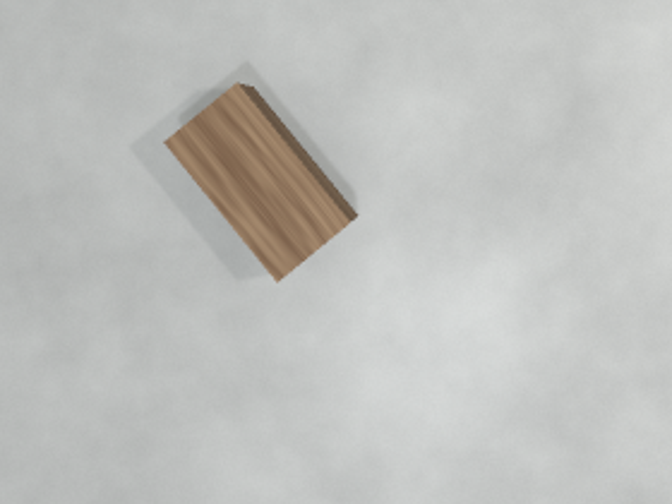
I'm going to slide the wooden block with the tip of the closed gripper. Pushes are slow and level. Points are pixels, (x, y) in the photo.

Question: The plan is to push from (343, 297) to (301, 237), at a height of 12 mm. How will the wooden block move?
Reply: It slides along with almost no turn.
